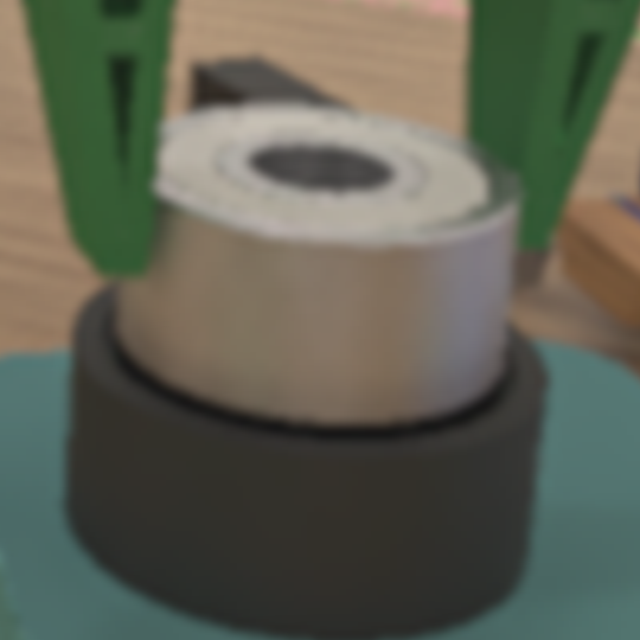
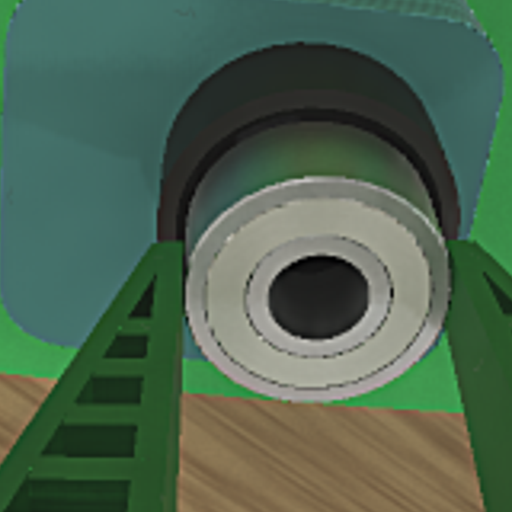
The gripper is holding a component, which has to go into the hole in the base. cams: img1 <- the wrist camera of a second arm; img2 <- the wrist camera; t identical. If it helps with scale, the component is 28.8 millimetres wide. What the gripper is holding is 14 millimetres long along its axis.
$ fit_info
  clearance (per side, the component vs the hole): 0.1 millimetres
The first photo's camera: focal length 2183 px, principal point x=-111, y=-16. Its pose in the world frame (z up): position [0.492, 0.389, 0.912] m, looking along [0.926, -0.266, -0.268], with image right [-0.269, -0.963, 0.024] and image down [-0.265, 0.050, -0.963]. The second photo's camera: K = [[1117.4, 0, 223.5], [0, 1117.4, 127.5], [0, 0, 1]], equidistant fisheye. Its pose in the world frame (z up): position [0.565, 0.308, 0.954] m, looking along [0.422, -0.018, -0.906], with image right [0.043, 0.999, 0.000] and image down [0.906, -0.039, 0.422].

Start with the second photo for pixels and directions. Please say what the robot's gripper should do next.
It's lined up and straight, so push it straight in.
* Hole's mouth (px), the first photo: x=306, y=345
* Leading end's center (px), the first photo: x=307, y=335
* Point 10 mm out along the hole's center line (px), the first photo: x=316, y=223
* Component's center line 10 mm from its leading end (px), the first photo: x=317, y=212
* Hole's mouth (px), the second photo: x=309, y=230
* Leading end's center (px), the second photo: x=310, y=233
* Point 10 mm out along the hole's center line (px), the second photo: x=315, y=276
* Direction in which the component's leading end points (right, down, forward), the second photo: [0.00, -0.42, 0.91]
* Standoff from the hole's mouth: 0.9 mm
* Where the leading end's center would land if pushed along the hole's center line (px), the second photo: x=309, y=230
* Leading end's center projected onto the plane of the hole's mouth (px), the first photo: x=306, y=345

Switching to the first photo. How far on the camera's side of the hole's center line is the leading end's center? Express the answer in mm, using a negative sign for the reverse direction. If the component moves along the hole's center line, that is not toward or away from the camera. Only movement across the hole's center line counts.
0.0
